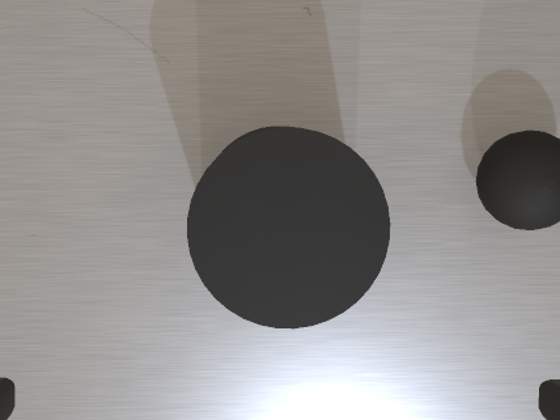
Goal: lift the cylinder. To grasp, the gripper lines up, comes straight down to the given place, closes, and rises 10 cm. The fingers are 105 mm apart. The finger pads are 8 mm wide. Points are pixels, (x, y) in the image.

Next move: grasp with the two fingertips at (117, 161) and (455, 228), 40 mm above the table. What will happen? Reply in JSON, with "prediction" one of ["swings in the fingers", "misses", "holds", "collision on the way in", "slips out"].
{"prediction": "holds"}
